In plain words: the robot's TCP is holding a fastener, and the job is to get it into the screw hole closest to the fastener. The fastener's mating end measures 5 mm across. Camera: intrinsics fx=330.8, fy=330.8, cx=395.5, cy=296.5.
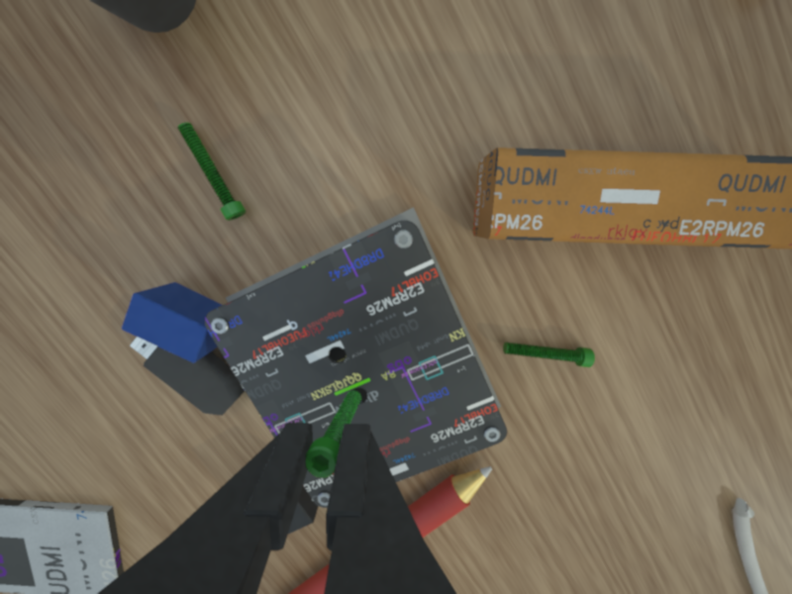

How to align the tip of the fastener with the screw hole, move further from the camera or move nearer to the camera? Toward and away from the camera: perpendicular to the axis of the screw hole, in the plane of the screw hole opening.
Further
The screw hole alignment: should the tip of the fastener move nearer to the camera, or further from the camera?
Further
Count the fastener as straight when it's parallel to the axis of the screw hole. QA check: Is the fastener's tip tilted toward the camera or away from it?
The tip is tilted 3.8° away from the camera.
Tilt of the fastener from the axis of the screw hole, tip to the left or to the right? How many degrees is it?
Right, 5.5 degrees
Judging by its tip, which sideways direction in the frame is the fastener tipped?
Right
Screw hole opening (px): [359, 395]
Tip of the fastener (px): [353, 397]
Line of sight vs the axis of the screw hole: 30.6 degrees
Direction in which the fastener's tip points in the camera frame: [0.10, -0.14, 0.99]
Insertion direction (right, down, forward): [0.02, -0.23, 0.97]
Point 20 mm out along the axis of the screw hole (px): [349, 432]
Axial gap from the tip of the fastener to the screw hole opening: 4.3 mm
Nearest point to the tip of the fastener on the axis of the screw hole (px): [357, 402]
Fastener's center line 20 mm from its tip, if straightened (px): [343, 436]
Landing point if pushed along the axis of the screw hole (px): [355, 390]
